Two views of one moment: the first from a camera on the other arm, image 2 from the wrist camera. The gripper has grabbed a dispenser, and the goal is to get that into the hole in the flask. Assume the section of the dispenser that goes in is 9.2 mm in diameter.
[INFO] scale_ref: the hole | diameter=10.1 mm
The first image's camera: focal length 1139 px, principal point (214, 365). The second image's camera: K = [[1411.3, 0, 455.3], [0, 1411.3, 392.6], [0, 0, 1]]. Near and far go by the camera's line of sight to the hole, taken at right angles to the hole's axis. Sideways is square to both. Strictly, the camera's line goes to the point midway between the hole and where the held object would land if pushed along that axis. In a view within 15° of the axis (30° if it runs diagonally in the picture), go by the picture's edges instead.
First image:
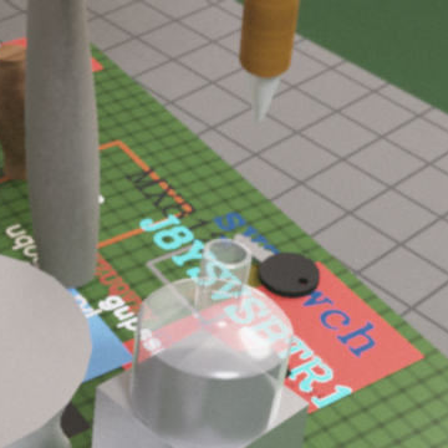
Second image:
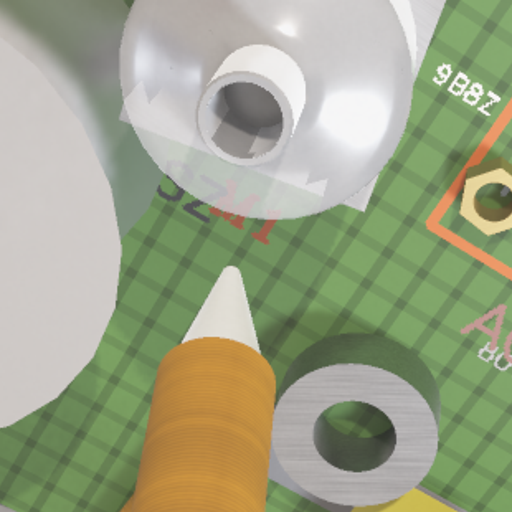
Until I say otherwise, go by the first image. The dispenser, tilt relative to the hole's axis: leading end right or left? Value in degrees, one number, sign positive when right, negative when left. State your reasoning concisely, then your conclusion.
Leading end at (258, 118)
20 mm back along its center line: (266, 50)
If it were straight, that would be at (272, 36)
The difference has a component of 4.3 px left
At about 4.66 px/mm, that's 4.3 / 4.66 = 0.9 mm
Its rear end leans asin(0.9 / 20) = 3° that way, so its leading end points right
So: 3

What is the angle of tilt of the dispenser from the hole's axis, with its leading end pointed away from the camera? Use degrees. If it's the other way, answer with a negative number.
16

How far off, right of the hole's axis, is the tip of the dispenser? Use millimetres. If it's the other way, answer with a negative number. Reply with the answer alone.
2.2

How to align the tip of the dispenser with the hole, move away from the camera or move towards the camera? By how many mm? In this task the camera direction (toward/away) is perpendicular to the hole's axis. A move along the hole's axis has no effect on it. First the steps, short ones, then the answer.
The first image: leading end at (258, 118), hole at (227, 252)
The second image: leading end at (231, 273), hole at (244, 120)
Let g be the gap along the axis, d the offset away from the first image's camera, and s the offset to the right in the first image
s ≈ 2.2 mm
In the first image it looks 31.0 mm out along the axis: 0.82 g + 0.57 d = 31.0
In the second image it looks 14.4 mm out along the axis: 0.28 g - 0.66 d - 0.7 s = 14.4
Solving: g = 42.2 mm, d = -6.3 mm
So: away, 6.3 mm
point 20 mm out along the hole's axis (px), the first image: (238, 185)
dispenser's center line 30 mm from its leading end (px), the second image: (203, 476)
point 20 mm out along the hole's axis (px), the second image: (221, 162)
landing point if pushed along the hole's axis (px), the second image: (276, 163)
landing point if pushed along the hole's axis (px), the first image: (233, 268)

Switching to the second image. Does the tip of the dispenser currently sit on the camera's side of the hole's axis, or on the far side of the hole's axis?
far side

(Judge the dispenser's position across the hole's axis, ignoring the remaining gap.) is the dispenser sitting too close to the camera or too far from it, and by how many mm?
too far from the camera, 3.2 mm
